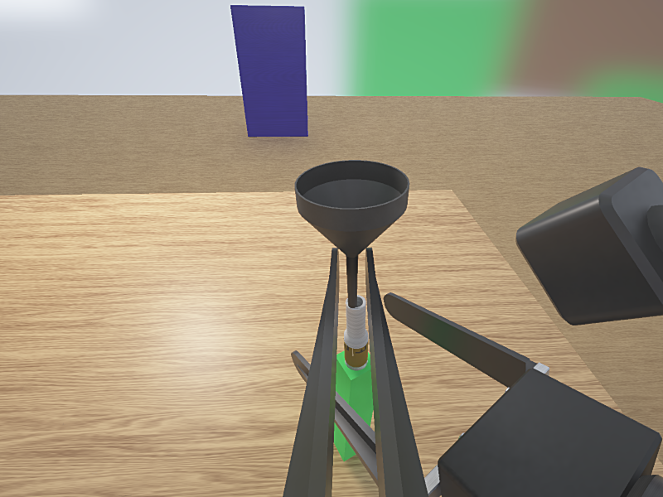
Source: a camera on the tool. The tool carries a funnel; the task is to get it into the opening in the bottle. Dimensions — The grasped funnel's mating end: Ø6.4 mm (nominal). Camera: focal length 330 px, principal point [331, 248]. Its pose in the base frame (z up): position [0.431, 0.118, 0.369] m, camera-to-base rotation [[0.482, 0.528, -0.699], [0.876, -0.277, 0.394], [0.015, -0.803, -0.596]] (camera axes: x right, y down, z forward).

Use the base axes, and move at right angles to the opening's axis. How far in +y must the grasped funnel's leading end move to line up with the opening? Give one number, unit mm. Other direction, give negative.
+3.1
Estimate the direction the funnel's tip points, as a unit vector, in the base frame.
[0.04, 0.05, -1.00]
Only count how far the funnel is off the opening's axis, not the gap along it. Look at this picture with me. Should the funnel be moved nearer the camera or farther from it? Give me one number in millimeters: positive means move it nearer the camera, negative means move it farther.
-2.8 mm
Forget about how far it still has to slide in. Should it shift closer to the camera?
No
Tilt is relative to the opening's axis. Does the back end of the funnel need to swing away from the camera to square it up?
No
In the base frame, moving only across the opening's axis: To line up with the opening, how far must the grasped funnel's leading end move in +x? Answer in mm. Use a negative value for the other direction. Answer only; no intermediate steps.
-1.3
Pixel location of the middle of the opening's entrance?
[355, 301]
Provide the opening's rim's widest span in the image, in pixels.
15
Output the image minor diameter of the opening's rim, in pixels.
11
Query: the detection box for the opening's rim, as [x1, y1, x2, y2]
[348, 296, 363, 307]
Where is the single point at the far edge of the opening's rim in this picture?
[355, 296]
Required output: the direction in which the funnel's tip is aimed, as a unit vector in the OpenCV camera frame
[0.04, 0.81, 0.59]
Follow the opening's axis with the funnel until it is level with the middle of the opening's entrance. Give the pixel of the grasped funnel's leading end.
[352, 305]
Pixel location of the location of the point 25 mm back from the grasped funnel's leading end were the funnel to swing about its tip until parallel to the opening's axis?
[352, 273]
